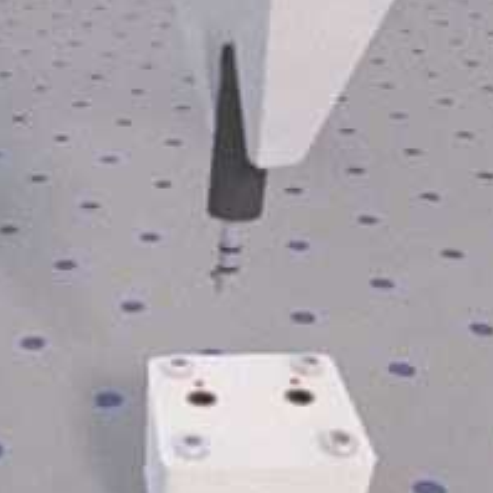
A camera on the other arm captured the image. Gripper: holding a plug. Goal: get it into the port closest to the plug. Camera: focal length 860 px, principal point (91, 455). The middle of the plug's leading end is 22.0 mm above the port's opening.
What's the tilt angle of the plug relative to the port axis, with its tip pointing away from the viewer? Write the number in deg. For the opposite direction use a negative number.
-1.7
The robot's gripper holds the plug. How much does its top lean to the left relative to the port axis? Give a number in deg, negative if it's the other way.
-1.1
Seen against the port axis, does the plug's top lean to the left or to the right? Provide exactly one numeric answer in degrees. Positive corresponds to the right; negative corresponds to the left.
1.1
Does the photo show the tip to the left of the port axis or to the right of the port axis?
Right
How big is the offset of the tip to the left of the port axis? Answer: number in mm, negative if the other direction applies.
-2.4
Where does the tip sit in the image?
(225, 292)
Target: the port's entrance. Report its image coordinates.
(202, 398)
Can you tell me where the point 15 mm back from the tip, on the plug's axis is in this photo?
(234, 205)
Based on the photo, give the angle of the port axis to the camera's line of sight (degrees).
56.0
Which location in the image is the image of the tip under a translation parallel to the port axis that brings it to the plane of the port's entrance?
(215, 399)
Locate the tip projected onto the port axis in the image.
(210, 291)
